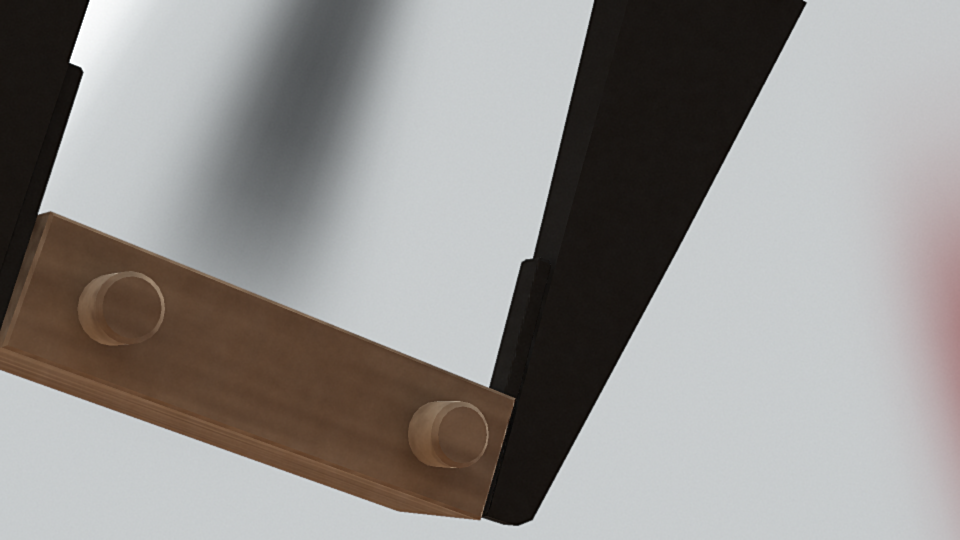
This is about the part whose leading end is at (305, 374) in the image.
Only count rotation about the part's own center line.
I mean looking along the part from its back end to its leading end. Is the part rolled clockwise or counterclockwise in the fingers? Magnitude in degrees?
counterclockwise, 2°

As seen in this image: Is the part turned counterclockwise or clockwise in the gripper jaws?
clockwise
